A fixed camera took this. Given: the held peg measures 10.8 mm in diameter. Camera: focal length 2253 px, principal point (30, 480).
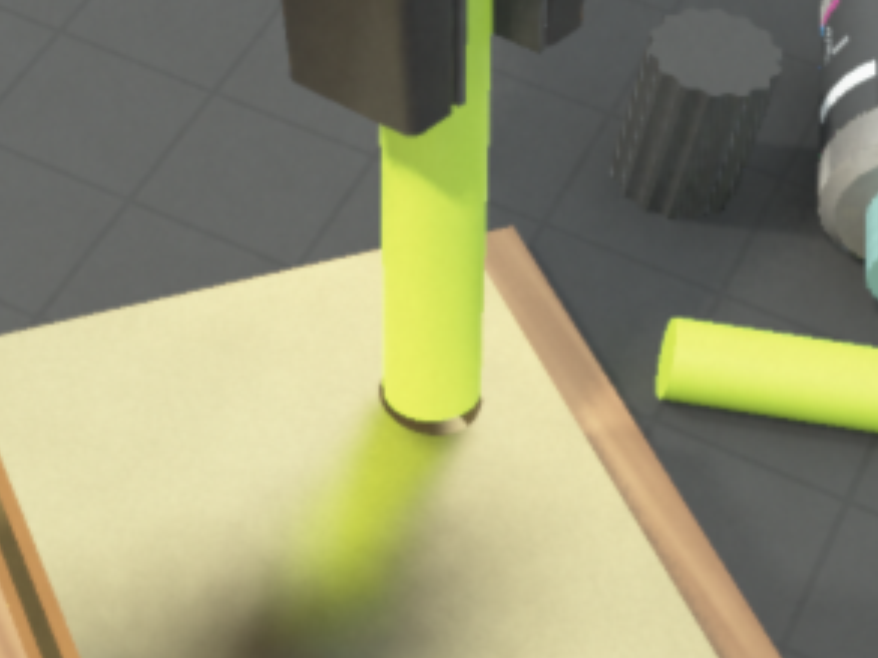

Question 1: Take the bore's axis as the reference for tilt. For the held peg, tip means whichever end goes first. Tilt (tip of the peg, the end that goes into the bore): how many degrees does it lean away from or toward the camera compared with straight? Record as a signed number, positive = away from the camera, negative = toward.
-6°
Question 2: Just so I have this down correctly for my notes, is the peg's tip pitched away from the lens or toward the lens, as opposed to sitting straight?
Toward
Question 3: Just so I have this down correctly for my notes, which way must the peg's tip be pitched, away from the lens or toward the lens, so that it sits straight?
Away
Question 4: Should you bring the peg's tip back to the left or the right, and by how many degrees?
The left, 10°
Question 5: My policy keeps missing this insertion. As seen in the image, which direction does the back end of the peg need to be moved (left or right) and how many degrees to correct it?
Right, 10 degrees
